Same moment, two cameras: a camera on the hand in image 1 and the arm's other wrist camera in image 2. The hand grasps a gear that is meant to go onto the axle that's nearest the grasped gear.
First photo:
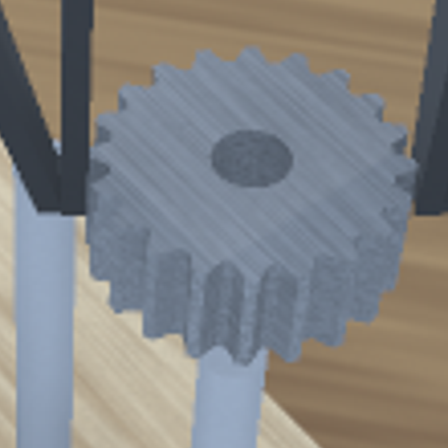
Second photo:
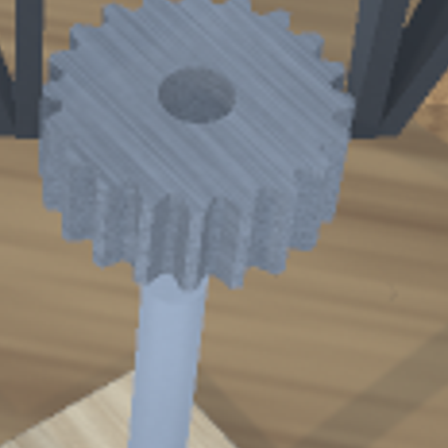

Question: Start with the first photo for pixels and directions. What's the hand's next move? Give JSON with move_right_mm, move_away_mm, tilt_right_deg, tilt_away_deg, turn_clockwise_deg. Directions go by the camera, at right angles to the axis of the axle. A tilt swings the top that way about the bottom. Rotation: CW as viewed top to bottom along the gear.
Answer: {"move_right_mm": 0.2, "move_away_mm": 0.1, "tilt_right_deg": 0, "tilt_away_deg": 0, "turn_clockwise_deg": 0}
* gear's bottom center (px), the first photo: (242, 245)
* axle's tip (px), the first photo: (233, 351)
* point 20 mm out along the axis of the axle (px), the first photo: (252, 171)
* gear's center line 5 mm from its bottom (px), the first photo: (247, 198)
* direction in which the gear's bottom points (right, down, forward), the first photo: [0.00, 0.60, 0.80]
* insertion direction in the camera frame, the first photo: [0.00, 0.60, 0.80]
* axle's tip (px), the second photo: (175, 278)
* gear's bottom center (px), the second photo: (188, 176)
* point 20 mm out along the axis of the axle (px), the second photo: (193, 108)
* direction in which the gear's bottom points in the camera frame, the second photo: [0.00, 0.60, 0.80]
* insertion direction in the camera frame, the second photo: [0.00, 0.60, 0.80]
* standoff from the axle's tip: 12.4 mm
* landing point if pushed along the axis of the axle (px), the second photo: (177, 278)
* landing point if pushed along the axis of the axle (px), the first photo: (231, 352)
